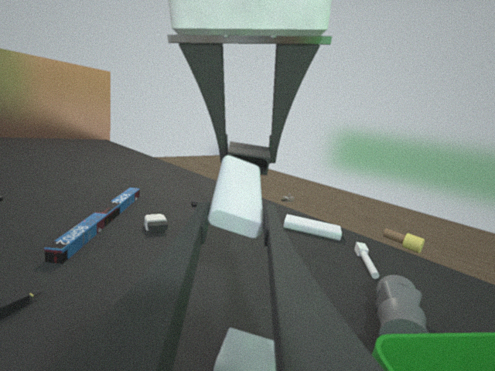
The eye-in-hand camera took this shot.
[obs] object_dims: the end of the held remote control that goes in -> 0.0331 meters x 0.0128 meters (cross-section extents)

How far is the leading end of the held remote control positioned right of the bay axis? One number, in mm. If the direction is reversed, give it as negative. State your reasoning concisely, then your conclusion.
Tip at (240, 166), bay at (247, 163)
Gap along the axis ≈ 8.6 mm
Pushed straight in, it lands at (241, 163)
Its miss has a component of 6.8 px left
Scale that way ≈ 1.13 px/mm
Offset = 6.8 / 1.13 = 6.0 mm
Answer: -6.0
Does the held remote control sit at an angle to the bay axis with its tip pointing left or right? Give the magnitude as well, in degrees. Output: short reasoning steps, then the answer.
Tip at (240, 166)
50 mm back along its center line: (238, 196)
If it were straight, that would be at (238, 196)
The difference has a component of 0.0 px left
At about 1.45 px/mm, that's 0.0 / 1.45 = 0.0 mm
Its rear end leans asin(0.0 / 50) = 0° that way
Answer: 0 deg
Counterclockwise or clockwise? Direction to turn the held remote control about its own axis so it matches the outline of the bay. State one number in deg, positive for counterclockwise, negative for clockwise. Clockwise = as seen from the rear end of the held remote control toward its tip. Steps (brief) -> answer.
Across its tip, its midline runs from (223, 160) to (257, 173)
Matched to the bay, that would run from (222, 164) to (259, 169)
So it's rolled about 13° clockwise
Answer: 13
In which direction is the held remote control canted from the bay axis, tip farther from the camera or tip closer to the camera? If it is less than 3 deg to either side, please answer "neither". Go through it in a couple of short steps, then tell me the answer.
Tip at (240, 166)
50 mm back along its center line: (238, 196)
If it were straight, that would be at (238, 196)
The difference has a component of 0.0 px farther from the camera
At about 1.25 px/mm, that's 0.0 / 1.25 = 0.0 mm
Its rear end leans asin(0.0 / 50) = 0° that way
Answer: neither
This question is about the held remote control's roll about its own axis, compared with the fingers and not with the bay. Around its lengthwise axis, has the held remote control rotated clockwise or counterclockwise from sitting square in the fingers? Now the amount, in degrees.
20 deg clockwise
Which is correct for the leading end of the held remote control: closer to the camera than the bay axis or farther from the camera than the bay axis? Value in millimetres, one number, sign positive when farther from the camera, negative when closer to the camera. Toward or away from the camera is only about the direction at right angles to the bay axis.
-0.5
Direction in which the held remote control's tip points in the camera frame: [0.01, -0.47, 0.88]
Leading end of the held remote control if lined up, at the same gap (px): (247, 167)
